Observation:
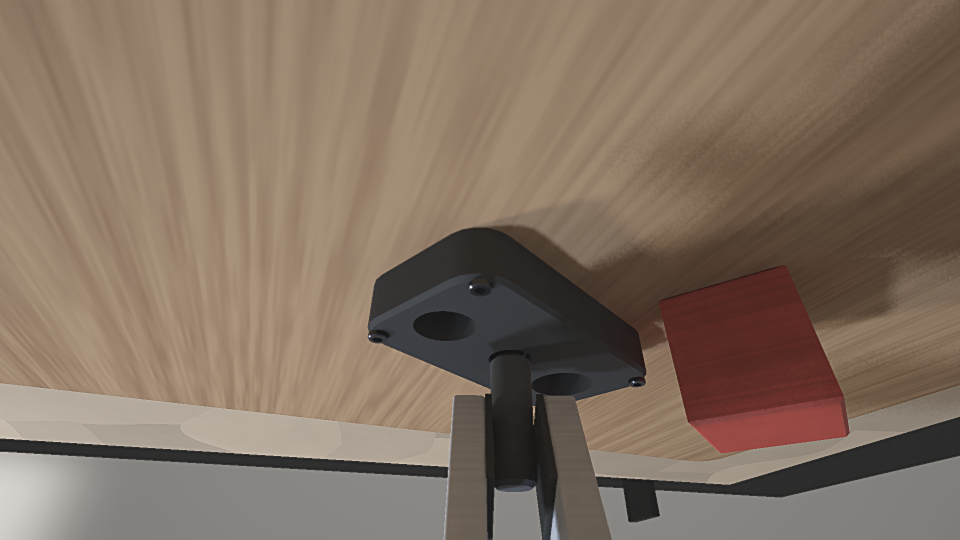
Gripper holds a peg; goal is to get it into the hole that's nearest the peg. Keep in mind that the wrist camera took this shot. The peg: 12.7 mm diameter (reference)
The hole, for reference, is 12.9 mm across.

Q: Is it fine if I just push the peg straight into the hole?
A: Yes. It's lined up and straight, so slide it straight in.
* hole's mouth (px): (510, 359)
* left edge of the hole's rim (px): (490, 359)
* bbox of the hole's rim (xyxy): [490, 350, 530, 367]
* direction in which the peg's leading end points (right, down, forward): [0.01, -0.82, 0.58]

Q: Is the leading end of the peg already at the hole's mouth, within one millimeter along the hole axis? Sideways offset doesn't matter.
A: yes
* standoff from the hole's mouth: 0.2 mm
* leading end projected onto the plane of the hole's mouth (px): (510, 359)
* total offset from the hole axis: 0.1 mm
